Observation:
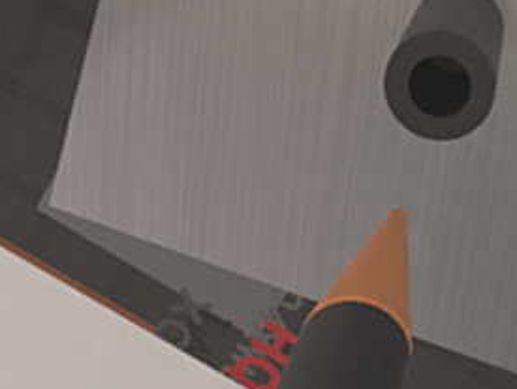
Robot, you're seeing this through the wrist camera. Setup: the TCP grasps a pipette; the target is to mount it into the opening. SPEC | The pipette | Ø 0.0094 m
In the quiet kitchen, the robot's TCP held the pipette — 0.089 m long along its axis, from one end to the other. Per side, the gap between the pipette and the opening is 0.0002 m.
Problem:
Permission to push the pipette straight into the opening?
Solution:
Yes. It's lined up and straight, so guide it straight in.
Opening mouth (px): [439, 86]
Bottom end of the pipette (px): [397, 216]
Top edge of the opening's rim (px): [438, 55]
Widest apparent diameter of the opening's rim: 64 px
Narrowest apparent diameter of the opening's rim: 61 px
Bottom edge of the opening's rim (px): [440, 117]
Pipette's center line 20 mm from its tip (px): [374, 288]
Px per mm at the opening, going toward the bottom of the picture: 6.3
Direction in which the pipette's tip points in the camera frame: [0.00, -0.40, 0.91]

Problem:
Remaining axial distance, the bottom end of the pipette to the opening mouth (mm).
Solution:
Unclear when looking along the axis: probably 45 to 64 mm. A side view would help.
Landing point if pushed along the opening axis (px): [439, 87]
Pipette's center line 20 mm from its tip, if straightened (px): [374, 288]
